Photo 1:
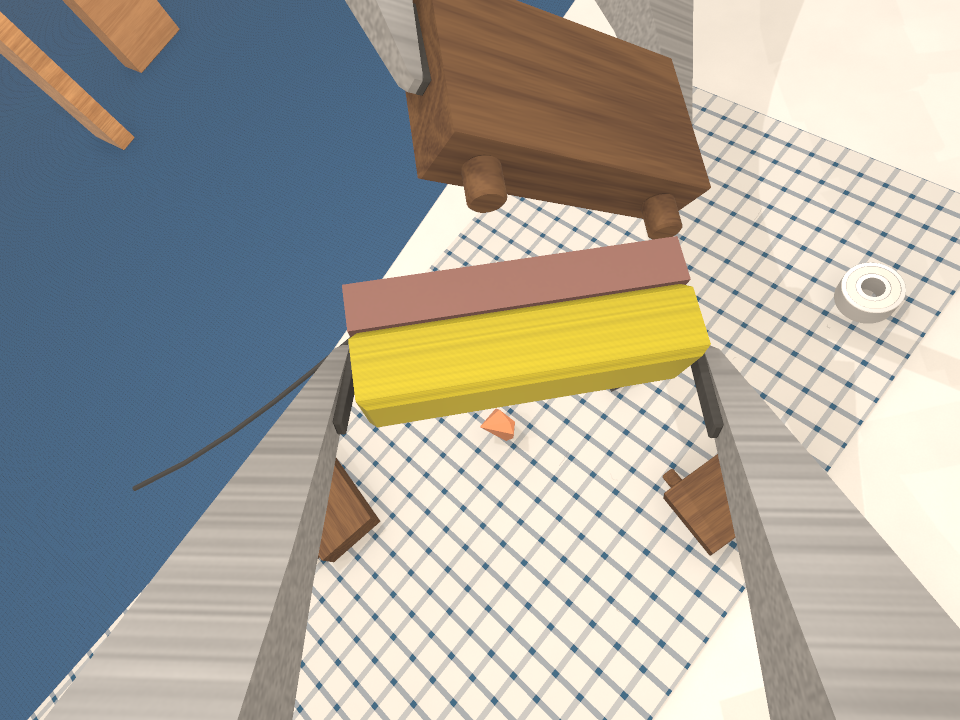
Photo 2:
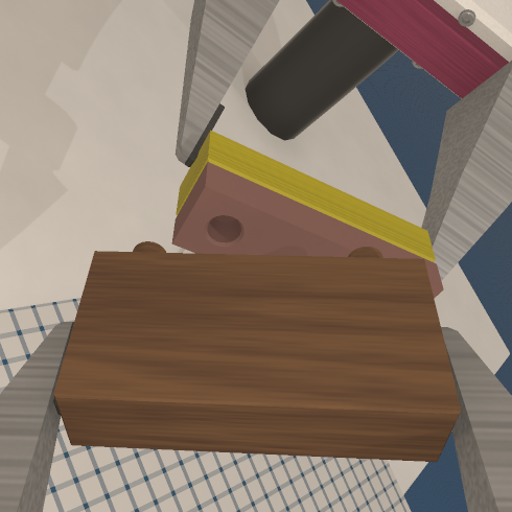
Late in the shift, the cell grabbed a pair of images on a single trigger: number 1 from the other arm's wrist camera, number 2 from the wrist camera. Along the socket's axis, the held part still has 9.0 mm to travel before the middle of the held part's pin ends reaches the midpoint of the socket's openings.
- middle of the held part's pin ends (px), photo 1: (585, 219)
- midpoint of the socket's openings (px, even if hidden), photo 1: (509, 280)
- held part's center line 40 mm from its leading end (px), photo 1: (548, 62)
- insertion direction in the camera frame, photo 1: [0.17, 0.94, -0.30]
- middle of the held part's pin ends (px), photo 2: (256, 255)
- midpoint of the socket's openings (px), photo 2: (310, 267)
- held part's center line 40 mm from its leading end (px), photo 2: (252, 404)
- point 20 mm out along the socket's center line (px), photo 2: (315, 329)
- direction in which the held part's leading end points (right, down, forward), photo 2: [0.07, -0.74, 0.67]
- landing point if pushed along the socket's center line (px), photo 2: (256, 229)
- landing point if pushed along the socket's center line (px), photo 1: (595, 259)
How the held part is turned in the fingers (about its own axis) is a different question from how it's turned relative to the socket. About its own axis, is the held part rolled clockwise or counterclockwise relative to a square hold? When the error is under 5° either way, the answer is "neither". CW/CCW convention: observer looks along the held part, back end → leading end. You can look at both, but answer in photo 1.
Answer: neither
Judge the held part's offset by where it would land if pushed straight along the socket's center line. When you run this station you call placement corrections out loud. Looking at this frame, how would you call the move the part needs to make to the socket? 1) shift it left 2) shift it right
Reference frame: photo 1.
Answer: 1
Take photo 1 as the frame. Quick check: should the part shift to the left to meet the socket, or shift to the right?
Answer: It should shift to the left.
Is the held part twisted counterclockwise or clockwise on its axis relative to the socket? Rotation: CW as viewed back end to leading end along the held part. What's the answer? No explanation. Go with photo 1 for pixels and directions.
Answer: counterclockwise
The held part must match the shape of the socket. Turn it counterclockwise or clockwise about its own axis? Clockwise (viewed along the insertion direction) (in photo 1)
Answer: clockwise
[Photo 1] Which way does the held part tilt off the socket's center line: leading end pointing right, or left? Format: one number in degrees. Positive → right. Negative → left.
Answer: -1
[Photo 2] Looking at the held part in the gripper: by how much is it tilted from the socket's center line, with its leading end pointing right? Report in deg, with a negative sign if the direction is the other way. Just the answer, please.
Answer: +1
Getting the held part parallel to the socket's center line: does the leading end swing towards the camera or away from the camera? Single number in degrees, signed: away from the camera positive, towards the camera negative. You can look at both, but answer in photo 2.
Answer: -1
